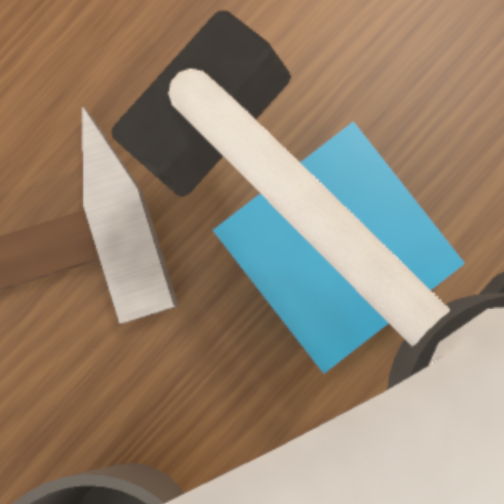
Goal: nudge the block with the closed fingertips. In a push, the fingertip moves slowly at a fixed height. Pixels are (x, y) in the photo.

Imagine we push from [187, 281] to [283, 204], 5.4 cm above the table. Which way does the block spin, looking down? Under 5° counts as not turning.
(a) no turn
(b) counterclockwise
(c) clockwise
c
